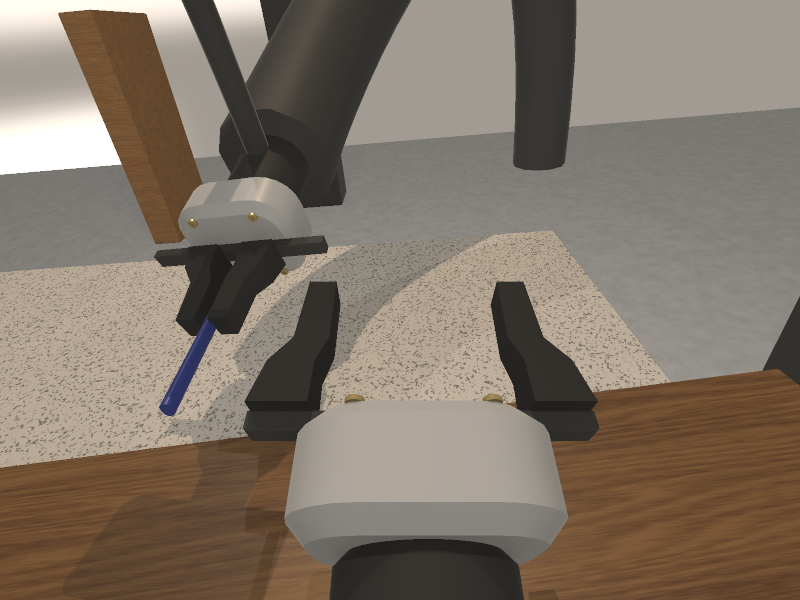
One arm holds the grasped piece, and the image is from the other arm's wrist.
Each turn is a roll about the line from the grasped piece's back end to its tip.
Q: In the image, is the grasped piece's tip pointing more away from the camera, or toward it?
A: toward
